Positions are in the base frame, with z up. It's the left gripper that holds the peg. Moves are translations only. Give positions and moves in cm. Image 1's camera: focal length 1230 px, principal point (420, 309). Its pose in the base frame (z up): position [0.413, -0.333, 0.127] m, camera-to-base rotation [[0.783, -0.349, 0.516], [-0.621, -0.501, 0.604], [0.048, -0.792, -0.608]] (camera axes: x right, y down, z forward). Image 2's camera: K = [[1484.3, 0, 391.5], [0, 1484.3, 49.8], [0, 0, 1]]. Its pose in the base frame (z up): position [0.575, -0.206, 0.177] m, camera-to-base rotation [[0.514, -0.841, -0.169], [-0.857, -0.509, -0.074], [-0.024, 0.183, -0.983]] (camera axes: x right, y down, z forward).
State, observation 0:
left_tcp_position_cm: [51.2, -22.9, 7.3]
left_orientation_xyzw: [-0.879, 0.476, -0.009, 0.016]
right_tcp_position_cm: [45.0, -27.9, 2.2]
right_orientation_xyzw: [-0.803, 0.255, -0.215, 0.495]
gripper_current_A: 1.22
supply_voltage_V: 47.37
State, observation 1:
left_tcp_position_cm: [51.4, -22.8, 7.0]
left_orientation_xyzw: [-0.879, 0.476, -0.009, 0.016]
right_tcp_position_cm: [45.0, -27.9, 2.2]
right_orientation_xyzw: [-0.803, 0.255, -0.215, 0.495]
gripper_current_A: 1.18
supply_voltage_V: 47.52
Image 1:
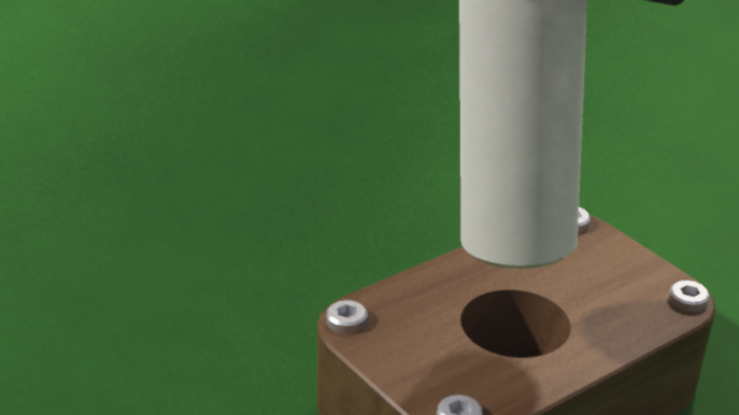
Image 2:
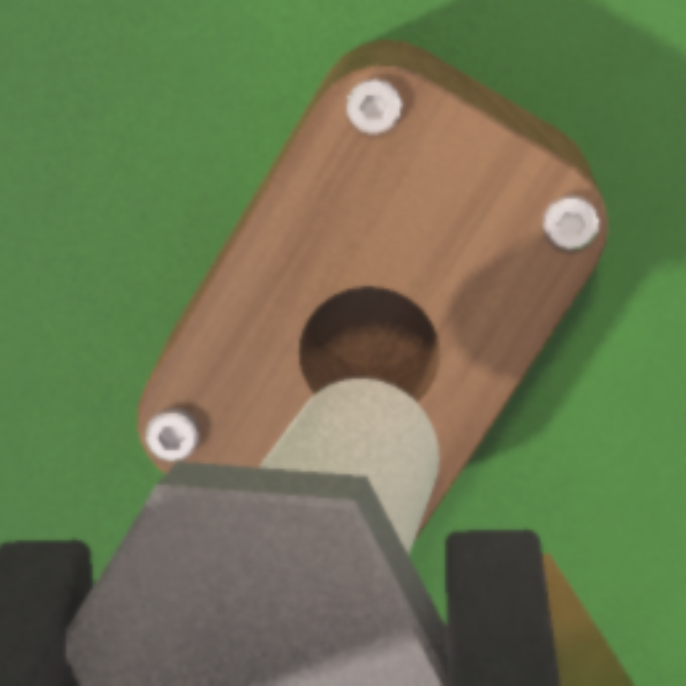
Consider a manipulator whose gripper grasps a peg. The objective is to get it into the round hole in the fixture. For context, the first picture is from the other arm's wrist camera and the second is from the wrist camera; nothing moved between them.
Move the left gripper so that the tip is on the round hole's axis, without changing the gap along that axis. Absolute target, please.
[51.7, -22.6, 7.0]

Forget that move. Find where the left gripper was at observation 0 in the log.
[51.2, -22.9, 7.3]
